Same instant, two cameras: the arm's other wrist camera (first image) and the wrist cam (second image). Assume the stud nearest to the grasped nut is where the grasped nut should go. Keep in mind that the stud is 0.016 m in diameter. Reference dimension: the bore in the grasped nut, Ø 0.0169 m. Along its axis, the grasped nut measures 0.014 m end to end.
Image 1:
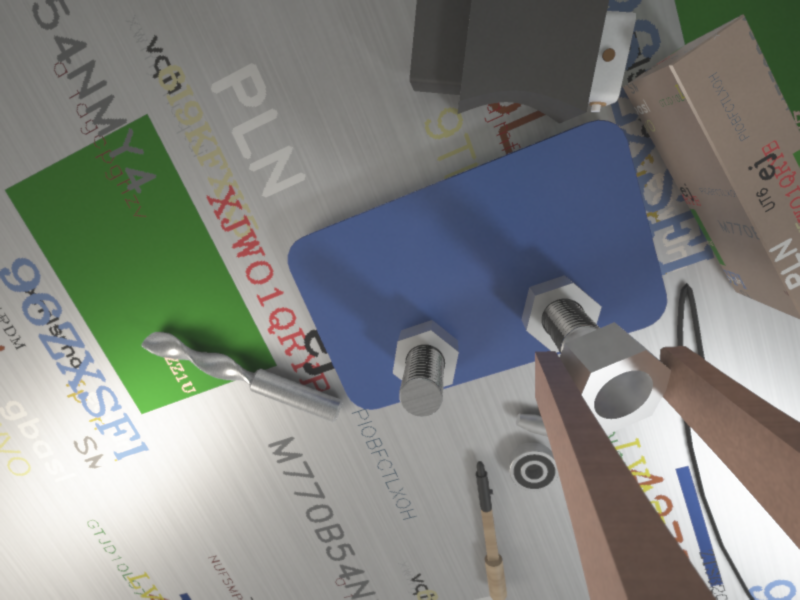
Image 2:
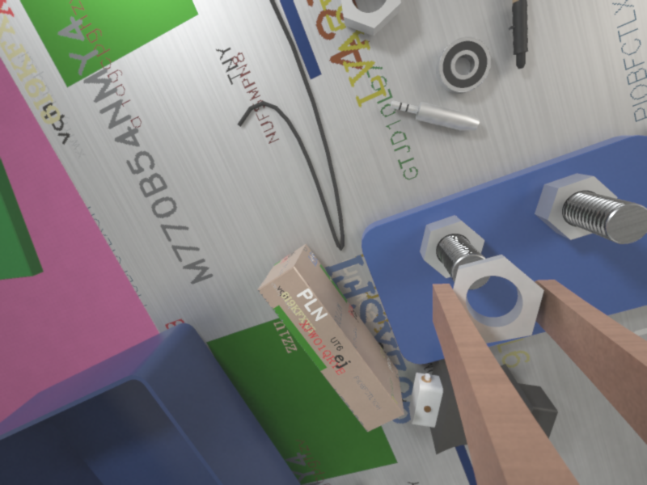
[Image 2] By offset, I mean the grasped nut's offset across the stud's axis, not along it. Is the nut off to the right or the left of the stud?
It's off to the right.
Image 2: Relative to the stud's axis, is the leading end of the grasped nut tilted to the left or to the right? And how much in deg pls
Right, 16.6 degrees
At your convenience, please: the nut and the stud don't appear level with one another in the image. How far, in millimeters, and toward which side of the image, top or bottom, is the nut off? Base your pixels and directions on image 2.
Toward the bottom, 2 mm
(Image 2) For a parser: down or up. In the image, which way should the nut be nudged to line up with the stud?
up
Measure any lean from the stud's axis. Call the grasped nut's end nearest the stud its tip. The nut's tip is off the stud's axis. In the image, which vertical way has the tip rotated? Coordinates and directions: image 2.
Down
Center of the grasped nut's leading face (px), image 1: (594, 364)
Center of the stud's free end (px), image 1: (585, 348)
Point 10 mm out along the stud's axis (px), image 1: (595, 360)
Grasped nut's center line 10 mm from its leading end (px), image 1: (615, 386)
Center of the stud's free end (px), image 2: (471, 272)
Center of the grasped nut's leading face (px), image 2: (491, 294)
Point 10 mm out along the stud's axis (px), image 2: (479, 282)
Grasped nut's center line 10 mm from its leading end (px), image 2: (492, 299)
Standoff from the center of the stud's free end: 17 mm
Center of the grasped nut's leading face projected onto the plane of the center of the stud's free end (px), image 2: (477, 277)
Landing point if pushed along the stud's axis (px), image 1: (578, 343)
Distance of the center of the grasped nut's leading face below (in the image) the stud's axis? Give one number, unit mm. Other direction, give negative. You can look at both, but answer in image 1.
-2
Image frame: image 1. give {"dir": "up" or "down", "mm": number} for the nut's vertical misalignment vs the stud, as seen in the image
{"dir": "up", "mm": 2}
